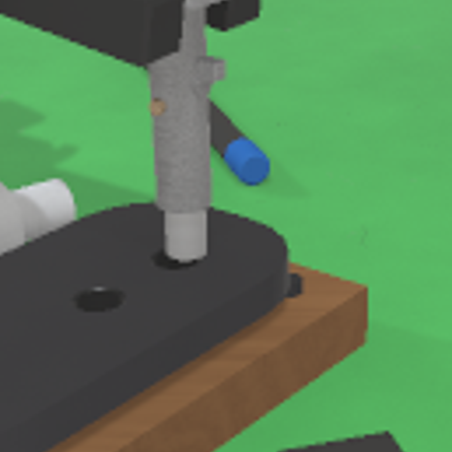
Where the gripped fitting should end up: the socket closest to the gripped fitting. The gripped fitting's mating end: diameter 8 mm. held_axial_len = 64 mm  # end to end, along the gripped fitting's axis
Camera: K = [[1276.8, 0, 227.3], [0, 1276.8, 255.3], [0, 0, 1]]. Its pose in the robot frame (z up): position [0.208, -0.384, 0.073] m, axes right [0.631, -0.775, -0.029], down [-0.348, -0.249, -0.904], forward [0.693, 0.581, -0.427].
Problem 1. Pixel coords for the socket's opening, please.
(176,258)

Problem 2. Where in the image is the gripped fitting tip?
(187,252)

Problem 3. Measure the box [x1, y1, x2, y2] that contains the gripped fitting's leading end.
[166, 243, 207, 261]

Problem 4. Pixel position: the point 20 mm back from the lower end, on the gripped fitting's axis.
(182,156)

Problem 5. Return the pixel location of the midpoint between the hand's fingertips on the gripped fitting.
(209,12)

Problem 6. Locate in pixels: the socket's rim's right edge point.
(199,257)

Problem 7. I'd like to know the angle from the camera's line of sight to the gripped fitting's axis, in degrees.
65

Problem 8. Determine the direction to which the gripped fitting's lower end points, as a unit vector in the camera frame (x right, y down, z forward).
[0.03, 0.90, 0.43]

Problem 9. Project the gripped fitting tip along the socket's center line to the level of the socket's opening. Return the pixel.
(187,252)

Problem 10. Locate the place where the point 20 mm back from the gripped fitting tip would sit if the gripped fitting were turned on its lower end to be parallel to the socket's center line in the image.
(182,156)

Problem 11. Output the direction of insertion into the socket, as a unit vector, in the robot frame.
[0.00, 0.00, -1.00]

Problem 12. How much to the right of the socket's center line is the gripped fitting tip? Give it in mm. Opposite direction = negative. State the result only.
+2.2

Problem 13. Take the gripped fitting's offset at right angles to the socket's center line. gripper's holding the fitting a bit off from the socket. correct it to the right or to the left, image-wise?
to the left

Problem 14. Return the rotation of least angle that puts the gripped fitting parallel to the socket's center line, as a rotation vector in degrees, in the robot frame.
[0, 0, 0]

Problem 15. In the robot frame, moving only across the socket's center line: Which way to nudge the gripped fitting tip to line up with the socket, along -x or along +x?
-x

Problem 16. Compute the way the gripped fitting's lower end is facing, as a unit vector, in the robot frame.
[0.00, 0.00, -1.00]

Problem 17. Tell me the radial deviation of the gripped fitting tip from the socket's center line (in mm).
3.1
